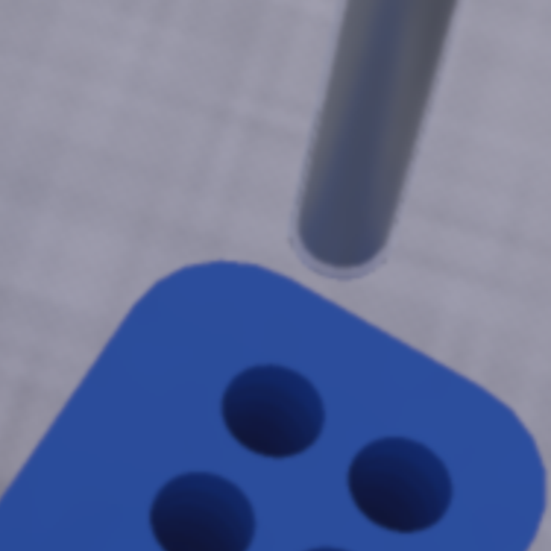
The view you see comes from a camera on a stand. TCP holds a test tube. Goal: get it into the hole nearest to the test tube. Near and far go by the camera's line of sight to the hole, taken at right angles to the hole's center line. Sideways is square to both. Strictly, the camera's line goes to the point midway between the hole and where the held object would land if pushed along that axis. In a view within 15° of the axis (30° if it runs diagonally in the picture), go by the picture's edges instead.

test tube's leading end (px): (340, 240)
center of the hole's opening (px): (273, 410)
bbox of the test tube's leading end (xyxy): [291, 201, 388, 279]
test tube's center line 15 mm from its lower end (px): (368, 129)
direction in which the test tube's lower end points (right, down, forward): [0.05, 0.49, 0.87]
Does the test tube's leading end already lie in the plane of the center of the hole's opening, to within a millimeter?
no
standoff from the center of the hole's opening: 40 mm
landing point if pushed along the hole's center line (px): (244, 434)
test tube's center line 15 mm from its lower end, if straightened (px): (386, 146)
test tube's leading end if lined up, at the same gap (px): (373, 213)
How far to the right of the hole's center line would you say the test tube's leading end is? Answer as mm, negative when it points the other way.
-2
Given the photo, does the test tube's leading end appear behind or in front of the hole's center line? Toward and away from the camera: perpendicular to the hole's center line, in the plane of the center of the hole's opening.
in front
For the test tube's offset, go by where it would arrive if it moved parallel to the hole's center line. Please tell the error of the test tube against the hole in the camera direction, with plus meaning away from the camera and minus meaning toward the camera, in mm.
-4 mm
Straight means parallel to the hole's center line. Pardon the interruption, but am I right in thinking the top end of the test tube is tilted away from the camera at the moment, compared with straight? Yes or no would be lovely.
Yes
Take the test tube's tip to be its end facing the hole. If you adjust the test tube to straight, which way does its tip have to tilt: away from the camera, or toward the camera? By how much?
Away from the camera, 3.4 degrees
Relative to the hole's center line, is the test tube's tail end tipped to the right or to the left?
left
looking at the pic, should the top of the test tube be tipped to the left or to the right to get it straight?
right
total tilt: 8.0°
